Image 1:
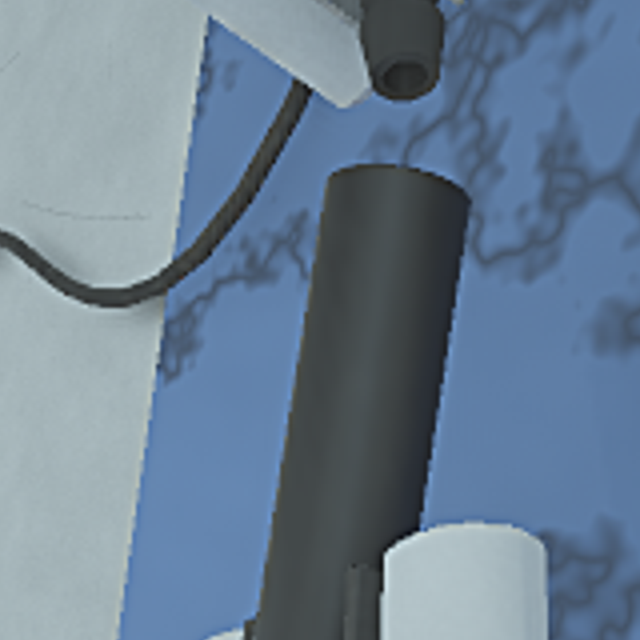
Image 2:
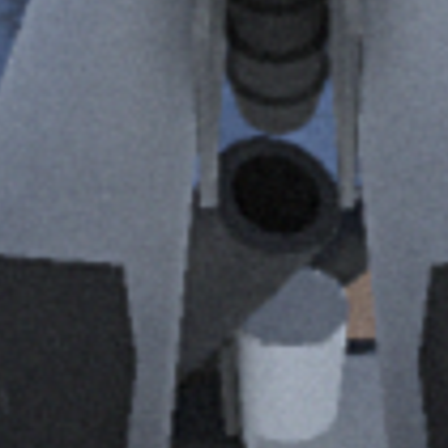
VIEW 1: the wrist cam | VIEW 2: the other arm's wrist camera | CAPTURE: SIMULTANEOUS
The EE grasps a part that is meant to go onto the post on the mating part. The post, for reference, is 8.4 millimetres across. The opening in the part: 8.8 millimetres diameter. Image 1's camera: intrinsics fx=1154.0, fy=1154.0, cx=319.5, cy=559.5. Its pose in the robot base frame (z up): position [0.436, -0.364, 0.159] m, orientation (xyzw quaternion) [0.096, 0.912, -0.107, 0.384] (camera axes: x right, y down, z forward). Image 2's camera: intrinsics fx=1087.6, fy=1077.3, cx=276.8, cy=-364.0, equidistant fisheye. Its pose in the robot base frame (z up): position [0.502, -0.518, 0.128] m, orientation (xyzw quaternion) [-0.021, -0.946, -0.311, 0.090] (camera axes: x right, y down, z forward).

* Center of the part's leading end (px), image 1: [398, 191]
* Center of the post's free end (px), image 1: [404, 77]
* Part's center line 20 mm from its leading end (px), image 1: [364, 409]
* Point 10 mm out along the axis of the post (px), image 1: [410, 165]
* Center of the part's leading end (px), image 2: [276, 194]
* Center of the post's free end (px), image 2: [277, 103]
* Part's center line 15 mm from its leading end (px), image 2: [223, 255]
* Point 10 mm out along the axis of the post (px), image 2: [277, 162]
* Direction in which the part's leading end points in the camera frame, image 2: [0.36, -0.79, -0.49]
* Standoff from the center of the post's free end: 13 mm
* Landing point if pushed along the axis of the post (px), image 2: [276, 118]
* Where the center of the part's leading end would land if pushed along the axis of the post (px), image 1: [391, 71]
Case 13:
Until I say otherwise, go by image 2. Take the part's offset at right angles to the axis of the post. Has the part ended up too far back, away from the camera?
No
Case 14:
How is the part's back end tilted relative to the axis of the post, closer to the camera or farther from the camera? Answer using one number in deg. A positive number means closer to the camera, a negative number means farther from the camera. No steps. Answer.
-1
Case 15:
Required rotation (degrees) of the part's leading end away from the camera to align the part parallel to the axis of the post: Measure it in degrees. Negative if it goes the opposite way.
1
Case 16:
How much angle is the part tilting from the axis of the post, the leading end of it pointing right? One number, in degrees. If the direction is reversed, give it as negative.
21
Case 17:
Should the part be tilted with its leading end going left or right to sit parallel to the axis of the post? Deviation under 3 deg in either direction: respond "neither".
Left
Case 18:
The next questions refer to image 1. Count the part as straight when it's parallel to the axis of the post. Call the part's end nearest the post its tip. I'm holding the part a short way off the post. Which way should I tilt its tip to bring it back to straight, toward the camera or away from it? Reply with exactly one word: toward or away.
away
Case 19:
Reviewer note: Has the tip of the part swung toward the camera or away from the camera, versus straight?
The tip has swung 17° toward the camera.
